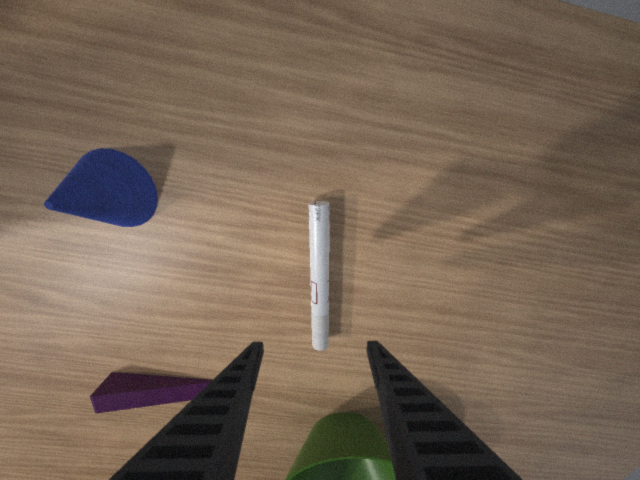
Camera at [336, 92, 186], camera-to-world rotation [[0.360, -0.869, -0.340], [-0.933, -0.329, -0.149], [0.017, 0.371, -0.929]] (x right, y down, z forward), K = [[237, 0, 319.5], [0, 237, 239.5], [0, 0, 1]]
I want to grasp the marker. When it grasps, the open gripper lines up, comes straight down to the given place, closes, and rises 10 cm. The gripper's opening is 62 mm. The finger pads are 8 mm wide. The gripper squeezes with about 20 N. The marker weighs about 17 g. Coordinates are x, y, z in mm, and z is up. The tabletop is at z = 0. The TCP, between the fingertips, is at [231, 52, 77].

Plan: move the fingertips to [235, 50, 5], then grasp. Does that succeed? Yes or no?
Yes
